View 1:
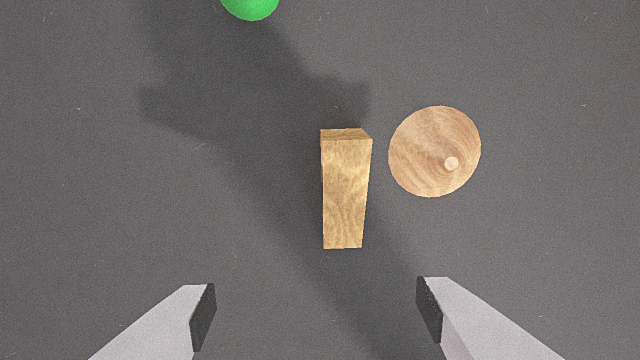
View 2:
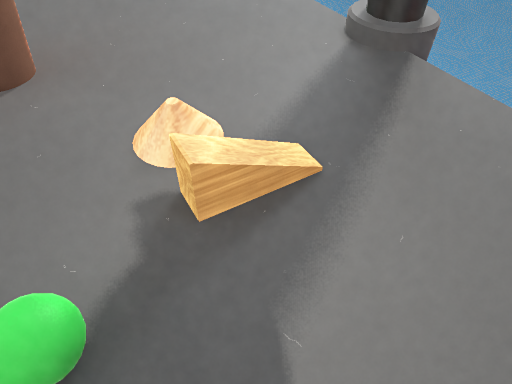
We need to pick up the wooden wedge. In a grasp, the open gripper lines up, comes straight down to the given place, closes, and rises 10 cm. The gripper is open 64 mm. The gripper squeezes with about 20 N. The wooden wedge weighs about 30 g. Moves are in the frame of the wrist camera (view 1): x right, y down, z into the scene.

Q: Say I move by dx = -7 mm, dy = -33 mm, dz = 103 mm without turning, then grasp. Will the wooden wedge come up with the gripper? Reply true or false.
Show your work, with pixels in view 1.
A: Open fingertips: (255, 186) and (358, 183)
Their height above the table: 19 mm
Way in: a finger hits the wooden wedge at (362, 181).
Answer: false
